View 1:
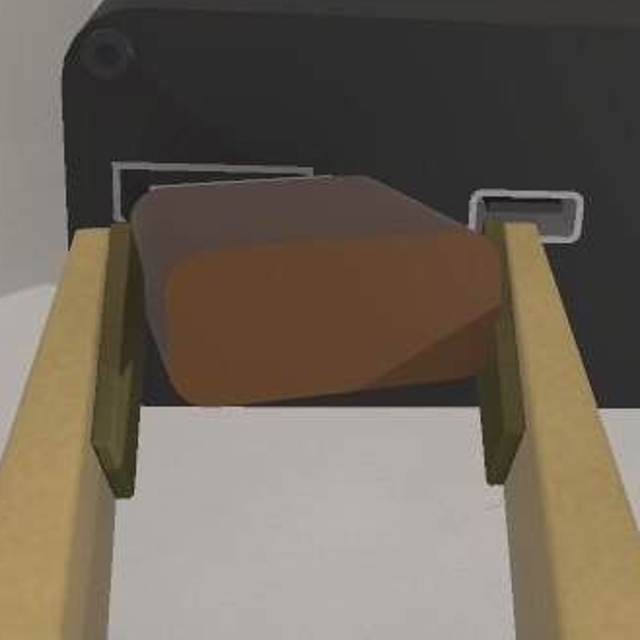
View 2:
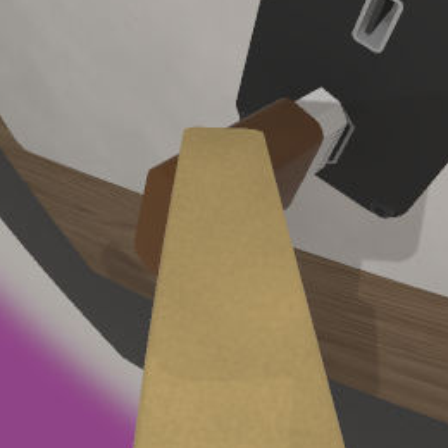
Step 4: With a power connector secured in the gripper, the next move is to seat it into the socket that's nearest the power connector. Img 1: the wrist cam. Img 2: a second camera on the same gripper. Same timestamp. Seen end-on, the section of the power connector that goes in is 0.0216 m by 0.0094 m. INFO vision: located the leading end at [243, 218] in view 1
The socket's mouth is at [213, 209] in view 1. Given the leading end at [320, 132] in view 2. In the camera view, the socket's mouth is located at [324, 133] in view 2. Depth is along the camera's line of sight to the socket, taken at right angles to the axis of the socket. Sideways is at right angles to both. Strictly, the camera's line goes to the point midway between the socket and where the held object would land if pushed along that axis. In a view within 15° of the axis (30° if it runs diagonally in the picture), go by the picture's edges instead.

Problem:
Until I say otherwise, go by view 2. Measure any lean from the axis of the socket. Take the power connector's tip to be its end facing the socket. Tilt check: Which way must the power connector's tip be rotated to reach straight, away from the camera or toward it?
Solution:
The tip must be rotated 11° toward the camera.
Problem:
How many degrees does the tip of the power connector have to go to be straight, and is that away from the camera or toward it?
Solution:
11°, toward the camera
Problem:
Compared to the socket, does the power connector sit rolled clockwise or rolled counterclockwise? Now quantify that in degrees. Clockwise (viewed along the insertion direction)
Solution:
counterclockwise, 2°
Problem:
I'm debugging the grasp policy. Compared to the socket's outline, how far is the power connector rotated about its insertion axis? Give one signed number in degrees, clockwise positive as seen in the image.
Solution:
-2°
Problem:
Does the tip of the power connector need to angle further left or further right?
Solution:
Further left
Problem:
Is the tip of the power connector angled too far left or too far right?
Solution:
Too far right
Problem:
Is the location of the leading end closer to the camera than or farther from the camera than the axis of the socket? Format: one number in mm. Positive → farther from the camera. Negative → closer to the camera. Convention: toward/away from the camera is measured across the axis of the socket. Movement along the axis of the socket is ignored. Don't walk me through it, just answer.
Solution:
-3.7
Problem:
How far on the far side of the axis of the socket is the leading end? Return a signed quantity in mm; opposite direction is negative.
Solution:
-3.7
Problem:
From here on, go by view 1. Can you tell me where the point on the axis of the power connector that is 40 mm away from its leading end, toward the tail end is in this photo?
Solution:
[318, 294]
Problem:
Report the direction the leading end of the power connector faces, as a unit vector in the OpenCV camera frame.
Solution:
[-0.32, -0.14, 0.94]
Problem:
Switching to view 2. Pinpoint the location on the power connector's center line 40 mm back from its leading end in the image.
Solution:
[195, 212]
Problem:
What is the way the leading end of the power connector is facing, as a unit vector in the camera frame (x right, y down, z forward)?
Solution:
[0.64, -0.40, 0.65]
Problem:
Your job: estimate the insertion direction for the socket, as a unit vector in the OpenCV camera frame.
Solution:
[0.53, -0.65, 0.54]
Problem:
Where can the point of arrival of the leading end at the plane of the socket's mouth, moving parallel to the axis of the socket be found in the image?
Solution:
[327, 124]
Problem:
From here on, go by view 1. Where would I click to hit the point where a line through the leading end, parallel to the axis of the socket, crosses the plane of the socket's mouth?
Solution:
[245, 208]
